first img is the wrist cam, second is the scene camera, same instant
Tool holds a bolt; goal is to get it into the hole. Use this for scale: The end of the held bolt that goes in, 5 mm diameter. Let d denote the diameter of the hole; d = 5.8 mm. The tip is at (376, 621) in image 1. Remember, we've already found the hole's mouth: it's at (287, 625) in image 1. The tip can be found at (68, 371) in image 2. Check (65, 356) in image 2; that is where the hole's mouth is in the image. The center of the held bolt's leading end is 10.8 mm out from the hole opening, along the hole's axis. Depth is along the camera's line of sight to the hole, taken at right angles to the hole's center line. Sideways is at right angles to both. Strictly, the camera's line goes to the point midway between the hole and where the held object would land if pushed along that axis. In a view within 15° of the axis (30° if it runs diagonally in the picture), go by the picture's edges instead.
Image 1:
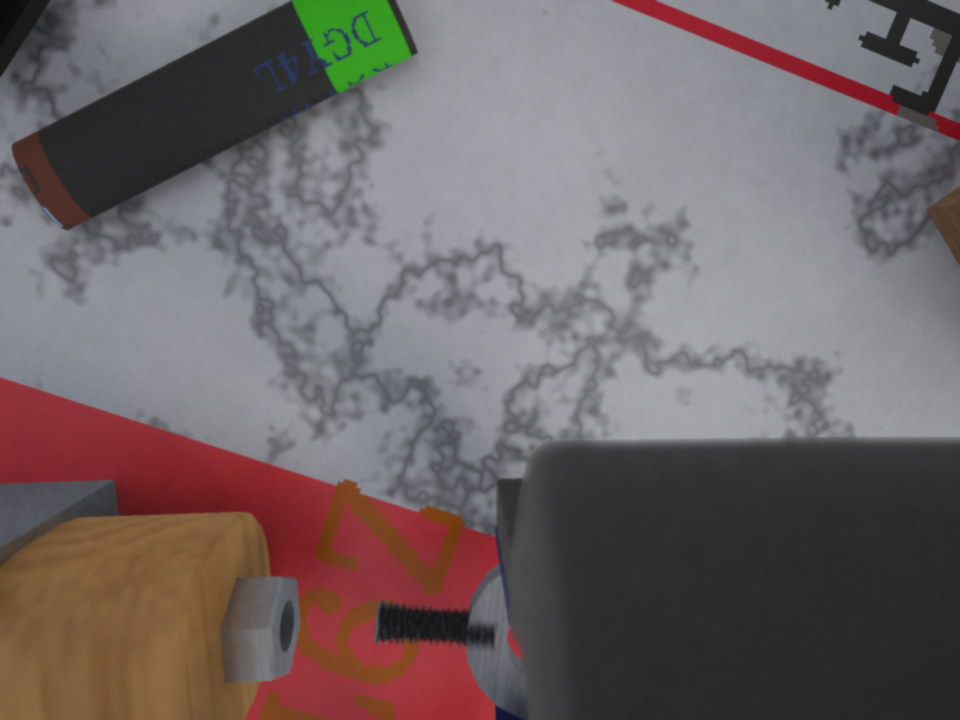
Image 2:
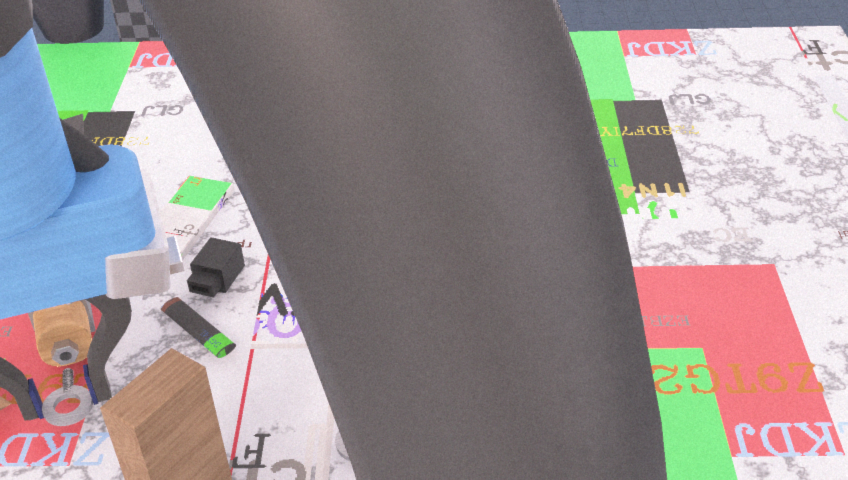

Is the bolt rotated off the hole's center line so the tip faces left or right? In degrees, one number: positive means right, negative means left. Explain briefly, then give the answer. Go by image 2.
Tip at (68, 371)
30 mm back along its center line: (67, 418)
If it were straight, that would be at (75, 417)
The difference has a component of 7.8 px left
At about 2.36 px/mm, that's 7.8 / 2.36 = 3.3 mm
Its rear end leans asin(3.3 / 30) = 6° that way, so its tip points right
Final answer: 6
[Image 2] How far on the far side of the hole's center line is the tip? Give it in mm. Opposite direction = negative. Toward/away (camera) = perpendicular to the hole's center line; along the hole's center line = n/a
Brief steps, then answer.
Image 2: tip at (68, 371), hole at (65, 356)
Image 1: tip at (376, 621), hole at (287, 625)
Let g be the gap along the axis, d the offset away from image 2's camera, and s the offset to the right in image 2
s ≈ 0.1 mm
In image 2 it looks 7.3 mm out along the axis: 0.68 g + 0.73 d = 7.3
In image 1 it looks 10.3 mm out along the axis: 0.96 g + 0.25 d - 0.11 s = 10.3
Solving: g = 10.7 mm, d = 0.0 mm
Final answer: 0.0
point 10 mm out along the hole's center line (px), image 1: (370, 622)
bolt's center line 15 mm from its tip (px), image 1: (500, 629)
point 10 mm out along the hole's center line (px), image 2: (67, 370)
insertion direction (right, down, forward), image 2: [-0.35, -0.60, 0.72]
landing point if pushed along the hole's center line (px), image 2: (65, 356)
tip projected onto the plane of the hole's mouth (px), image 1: (287, 625)
